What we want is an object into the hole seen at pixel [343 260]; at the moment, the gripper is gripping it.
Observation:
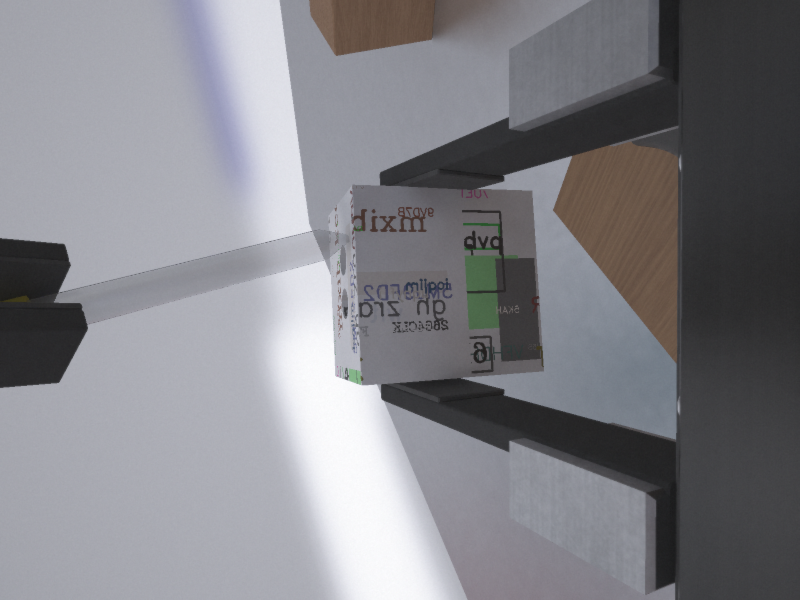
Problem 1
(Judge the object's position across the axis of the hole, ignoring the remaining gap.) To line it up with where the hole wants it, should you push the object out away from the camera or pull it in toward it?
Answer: Push out

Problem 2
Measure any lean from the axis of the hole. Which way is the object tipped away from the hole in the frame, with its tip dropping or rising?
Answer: rising

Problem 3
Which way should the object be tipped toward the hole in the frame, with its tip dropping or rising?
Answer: dropping

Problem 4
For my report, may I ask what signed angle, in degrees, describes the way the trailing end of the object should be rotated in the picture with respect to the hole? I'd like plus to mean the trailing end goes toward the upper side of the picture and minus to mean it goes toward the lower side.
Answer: +13.7°

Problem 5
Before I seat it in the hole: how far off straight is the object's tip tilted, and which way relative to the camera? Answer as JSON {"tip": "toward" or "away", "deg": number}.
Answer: {"tip": "away", "deg": 10.2}

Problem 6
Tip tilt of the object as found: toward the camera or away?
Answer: As found, the tip is tilted 10.2° away from the camera.

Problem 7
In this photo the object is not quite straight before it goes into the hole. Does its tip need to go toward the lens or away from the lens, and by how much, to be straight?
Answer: Toward the lens, 10.2°

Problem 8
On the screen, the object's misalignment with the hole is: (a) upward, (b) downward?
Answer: (a) upward

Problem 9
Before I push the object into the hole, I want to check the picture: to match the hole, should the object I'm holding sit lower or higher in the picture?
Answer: lower

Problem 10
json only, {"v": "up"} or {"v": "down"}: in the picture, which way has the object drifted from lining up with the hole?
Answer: {"v": "up"}
